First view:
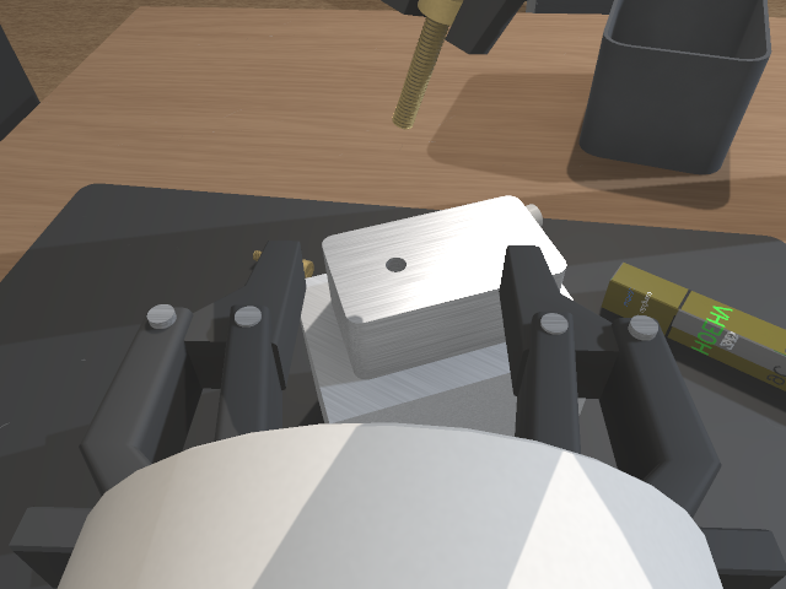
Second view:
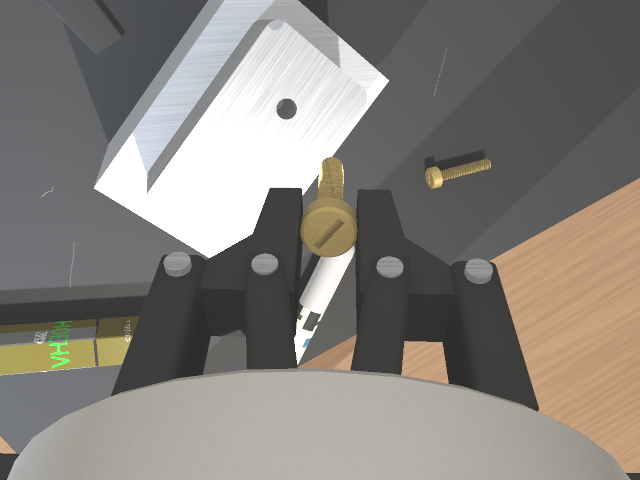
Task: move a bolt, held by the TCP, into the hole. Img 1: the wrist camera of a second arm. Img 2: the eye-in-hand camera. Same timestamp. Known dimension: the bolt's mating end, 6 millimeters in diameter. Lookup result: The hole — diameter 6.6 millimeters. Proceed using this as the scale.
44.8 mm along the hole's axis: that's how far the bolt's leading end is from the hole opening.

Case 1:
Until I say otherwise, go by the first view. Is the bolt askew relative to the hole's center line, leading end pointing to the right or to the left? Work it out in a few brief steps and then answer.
Leading end at (402, 122)
30 mm back along its center line: (440, 14)
If it were straight, that would be at (399, 6)
The difference has a component of 40.9 px to the right
At about 4.37 px/mm, that's 40.9 / 4.37 = 9.4 mm
Its rear end leans asin(9.4 / 30) = 18° that way, so its leading end points to the left
=> left
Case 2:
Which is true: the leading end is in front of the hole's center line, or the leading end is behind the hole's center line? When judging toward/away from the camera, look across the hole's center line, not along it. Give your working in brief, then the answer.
The first view: leading end at (402, 122), hole at (396, 264)
The second view: leading end at (331, 167), hole at (286, 109)
Let g be the gap along the axis, d the offset away from the first view's camera, and s the offset to the right in the first view
s ≈ 3.2 mm
In the first view it looks 37.6 mm out along the axis: 0.72 g + 0.7 d - 0.01 s = 37.6
In the second view it looks 17.2 mm out along the axis: 0.24 g + 0.91 d - 0.33 s = 17.2
Solving: g = 44.1 mm, d = 8.4 mm
=> behind
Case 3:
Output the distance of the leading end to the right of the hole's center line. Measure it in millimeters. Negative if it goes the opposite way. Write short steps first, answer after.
Leading end at (402, 122), hole at (396, 264)
Gap along the axis ≈ 44.8 mm
Pushed straight in, it lands at (405, 247)
Its miss has a component of 10.1 px to the right
Scale that way ≈ 3.16 px/mm
Offset = 10.1 / 3.16 = 3.2 mm
=> +3.2
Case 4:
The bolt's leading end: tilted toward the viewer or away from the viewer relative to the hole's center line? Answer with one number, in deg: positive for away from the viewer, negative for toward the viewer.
+3
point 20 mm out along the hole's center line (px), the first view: (393, 214)
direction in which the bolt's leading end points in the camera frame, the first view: [-0.28, 0.62, 0.73]
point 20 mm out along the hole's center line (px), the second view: (301, 118)
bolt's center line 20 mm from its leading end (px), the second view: (330, 201)
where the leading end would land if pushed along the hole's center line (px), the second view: (293, 135)
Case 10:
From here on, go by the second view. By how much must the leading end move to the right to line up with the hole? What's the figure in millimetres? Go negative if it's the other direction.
-1.9
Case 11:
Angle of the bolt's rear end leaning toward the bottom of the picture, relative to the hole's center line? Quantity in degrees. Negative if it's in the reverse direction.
+8
